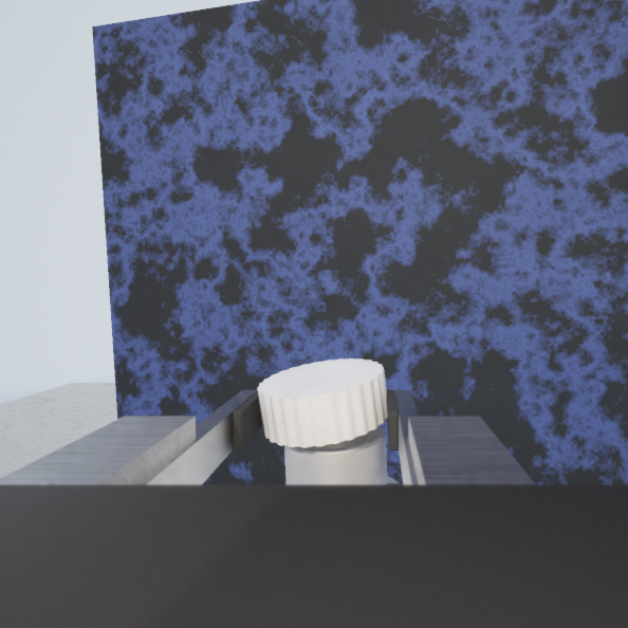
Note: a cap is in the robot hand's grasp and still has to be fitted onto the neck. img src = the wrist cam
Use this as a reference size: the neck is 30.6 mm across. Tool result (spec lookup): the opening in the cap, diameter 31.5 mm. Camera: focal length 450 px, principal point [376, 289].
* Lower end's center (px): [327, 419]
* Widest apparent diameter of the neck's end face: 97 px
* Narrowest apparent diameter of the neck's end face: 34 px
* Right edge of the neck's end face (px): [382, 428]
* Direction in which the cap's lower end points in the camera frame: [0.13, 0.99, 0.09]
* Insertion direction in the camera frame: [0.04, 1.00, 0.03]
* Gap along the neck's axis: 4.7 mm
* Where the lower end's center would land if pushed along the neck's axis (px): [328, 434]
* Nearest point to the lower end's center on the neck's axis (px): [334, 417]

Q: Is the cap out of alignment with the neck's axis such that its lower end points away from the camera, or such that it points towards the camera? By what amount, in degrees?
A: Away, 3 degrees

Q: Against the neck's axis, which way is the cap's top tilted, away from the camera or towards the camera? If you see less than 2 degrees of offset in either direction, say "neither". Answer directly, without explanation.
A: Towards

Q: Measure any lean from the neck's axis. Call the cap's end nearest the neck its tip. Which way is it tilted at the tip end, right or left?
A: right

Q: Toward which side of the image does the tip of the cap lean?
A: Right

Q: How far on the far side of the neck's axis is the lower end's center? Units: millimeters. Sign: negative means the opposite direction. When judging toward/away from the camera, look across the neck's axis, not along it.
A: -0.8

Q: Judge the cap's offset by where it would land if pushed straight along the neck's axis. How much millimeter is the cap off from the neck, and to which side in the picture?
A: 2.0 mm to the left

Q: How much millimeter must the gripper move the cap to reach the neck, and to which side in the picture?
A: 2.0 mm to the right
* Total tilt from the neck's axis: 6 degrees
